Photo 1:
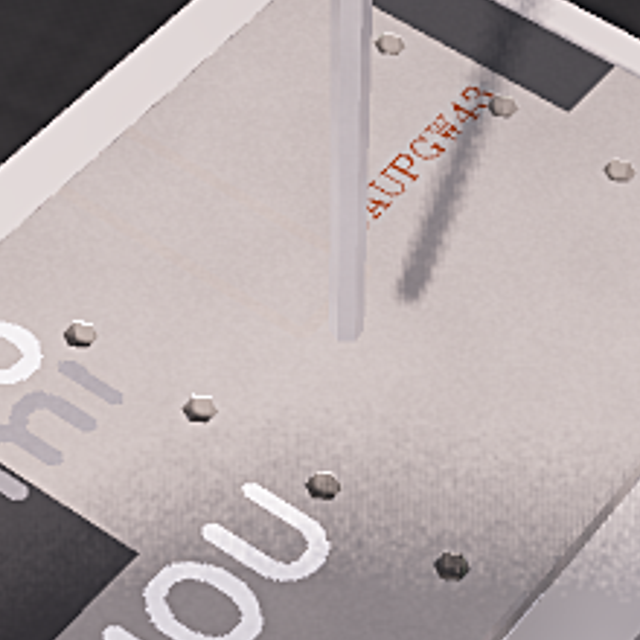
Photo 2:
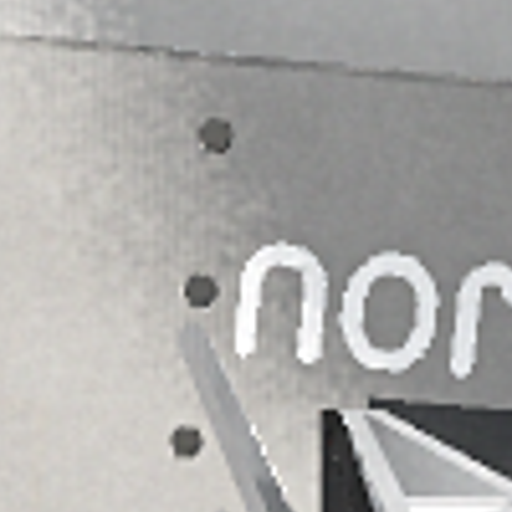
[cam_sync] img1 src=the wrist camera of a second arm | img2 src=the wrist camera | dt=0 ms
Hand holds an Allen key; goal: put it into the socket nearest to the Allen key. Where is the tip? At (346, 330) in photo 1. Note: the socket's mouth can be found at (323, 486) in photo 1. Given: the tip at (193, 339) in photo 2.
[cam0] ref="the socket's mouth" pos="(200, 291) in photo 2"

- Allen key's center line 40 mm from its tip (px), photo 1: (350, 29)
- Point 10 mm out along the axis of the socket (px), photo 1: (328, 428)
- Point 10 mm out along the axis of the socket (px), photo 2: (203, 310)
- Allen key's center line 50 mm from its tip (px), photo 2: (267, 503)
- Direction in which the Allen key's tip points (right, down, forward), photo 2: [-0.09, -0.17, 0.98]
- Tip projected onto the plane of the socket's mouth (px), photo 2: (187, 289)
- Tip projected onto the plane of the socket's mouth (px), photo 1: (331, 478)
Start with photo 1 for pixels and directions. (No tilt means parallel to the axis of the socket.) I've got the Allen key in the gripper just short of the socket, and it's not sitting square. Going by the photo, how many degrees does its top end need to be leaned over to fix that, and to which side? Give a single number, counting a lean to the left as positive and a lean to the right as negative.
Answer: -3.2°
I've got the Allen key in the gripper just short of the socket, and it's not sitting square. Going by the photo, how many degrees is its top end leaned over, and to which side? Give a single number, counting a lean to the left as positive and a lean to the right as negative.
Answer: 3.2°
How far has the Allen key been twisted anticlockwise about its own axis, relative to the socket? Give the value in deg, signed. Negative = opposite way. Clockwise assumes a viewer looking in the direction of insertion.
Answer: 5.3
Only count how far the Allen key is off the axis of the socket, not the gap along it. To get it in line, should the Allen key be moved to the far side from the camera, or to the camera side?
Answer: To the camera side, 1 mm.
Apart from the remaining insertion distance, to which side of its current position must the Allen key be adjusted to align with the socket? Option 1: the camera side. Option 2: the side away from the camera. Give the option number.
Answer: 1
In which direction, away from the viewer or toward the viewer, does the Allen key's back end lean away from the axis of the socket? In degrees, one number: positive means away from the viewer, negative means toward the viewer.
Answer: -4.0
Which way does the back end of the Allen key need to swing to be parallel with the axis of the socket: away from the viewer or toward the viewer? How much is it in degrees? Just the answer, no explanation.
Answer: Away, 4.0°
